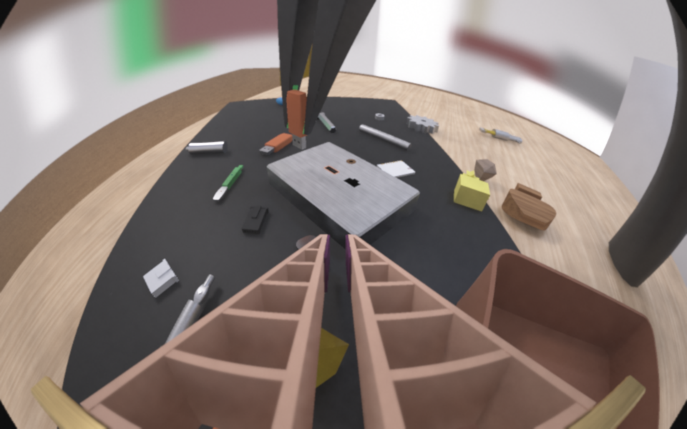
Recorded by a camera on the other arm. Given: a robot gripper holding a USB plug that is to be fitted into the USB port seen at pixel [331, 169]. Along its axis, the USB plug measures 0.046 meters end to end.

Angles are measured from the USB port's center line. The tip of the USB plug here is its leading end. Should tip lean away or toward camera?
toward

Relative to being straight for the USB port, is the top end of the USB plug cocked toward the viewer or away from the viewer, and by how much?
Toward the viewer, 3°

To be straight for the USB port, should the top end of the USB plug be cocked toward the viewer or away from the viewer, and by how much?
Away from the viewer, 3°

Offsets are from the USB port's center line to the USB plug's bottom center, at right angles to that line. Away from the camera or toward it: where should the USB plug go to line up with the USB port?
Toward it

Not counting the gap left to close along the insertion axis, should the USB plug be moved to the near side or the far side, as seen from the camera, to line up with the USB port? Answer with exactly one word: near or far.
near

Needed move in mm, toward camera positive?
9.7 mm

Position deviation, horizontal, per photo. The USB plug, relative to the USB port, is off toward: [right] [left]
Left

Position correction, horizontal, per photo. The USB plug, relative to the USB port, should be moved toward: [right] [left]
Right

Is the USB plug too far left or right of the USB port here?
left
